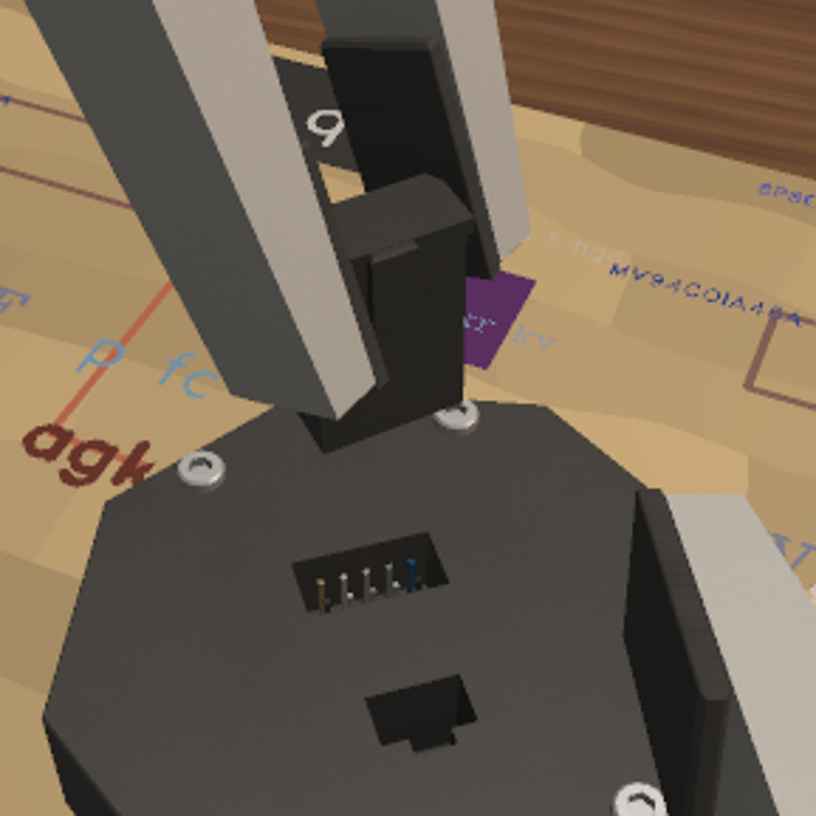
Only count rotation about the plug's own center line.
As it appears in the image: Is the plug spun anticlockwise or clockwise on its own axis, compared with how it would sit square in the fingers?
Clockwise
